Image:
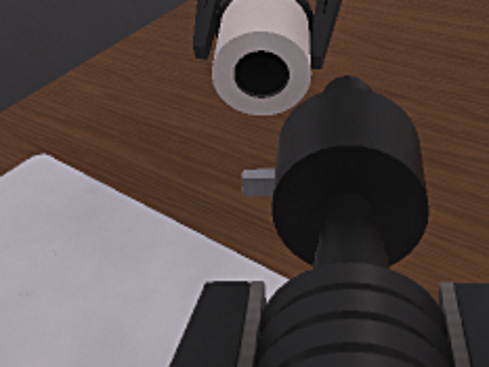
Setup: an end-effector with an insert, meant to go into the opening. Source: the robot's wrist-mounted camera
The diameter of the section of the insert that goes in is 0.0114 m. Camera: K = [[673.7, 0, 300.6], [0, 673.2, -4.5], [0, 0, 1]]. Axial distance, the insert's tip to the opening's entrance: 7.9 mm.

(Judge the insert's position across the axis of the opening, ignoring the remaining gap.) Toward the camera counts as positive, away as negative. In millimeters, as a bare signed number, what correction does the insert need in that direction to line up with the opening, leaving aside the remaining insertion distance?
1.7
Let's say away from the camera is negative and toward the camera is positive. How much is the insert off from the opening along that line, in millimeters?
-1.7 mm
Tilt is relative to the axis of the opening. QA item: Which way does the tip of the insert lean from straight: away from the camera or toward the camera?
The tip leans 5° away from the camera.
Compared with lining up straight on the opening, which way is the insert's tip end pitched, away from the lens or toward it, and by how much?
Away from the lens, 5°
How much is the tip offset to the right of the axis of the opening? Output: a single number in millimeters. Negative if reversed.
19.3
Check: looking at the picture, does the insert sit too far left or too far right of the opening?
Too far right
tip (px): (347, 97)
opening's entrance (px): (261, 74)
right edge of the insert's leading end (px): (371, 97)
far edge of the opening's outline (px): (262, 96)
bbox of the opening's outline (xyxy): [235, 52, 287, 96]
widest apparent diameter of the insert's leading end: 49 px
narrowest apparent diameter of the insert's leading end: 43 px
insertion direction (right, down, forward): [-0.02, -0.44, 0.90]
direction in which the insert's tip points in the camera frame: [0.05, -0.35, 0.93]
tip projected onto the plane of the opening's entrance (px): (344, 78)
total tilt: 7°
